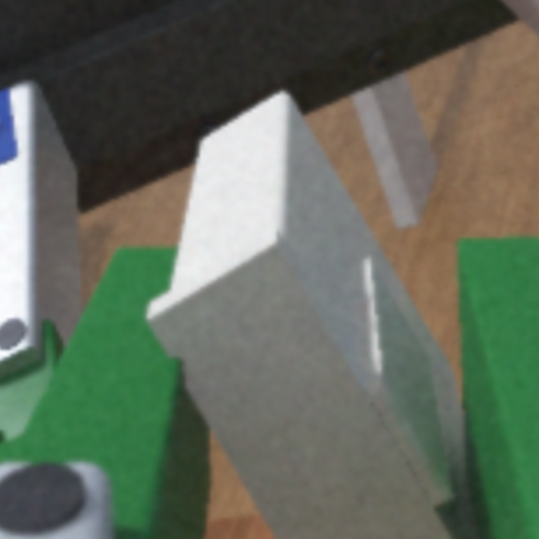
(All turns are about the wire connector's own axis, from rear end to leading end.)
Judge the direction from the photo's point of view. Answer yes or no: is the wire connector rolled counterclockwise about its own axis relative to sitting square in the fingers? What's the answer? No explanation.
Yes
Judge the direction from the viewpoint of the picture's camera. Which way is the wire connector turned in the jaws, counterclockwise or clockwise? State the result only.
Counterclockwise
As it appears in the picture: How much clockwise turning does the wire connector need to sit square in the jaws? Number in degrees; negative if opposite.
29
